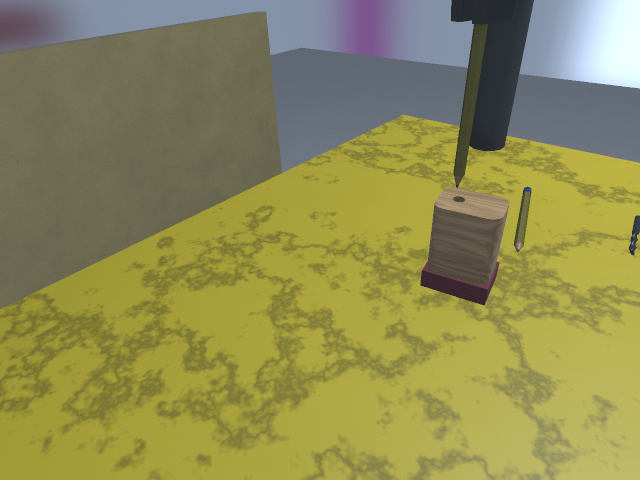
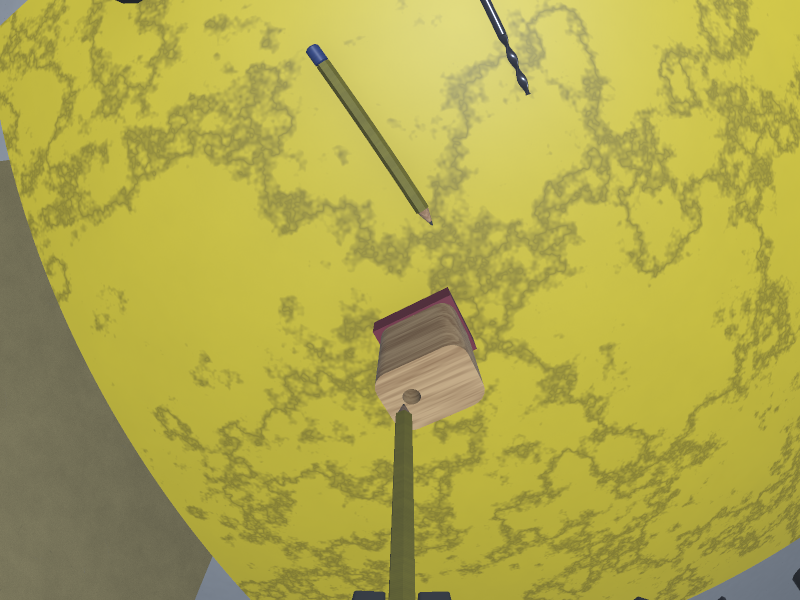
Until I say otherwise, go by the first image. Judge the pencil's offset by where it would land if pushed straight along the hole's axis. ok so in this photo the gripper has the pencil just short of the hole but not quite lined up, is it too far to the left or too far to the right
too far to the left

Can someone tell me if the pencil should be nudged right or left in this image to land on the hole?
It should be nudged right.

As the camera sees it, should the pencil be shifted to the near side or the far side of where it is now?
the near side

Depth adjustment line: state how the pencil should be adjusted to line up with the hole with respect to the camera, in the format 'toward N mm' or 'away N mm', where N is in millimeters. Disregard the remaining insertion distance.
toward 2.5 mm
